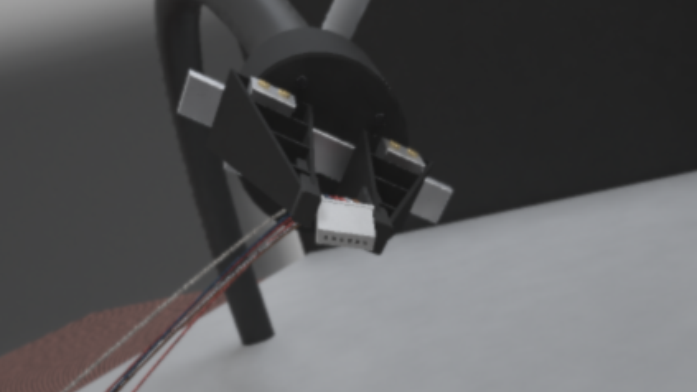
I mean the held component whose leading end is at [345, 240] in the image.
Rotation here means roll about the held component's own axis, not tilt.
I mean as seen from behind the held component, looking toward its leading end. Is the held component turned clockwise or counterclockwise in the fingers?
Clockwise

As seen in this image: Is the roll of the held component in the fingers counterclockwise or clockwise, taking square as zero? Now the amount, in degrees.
Counterclockwise, 15°

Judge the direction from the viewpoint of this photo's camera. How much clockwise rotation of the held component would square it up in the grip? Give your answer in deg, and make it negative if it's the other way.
+15

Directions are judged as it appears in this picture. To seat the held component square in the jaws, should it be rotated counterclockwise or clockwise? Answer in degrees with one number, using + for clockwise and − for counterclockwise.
+15

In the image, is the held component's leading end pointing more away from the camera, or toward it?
Toward
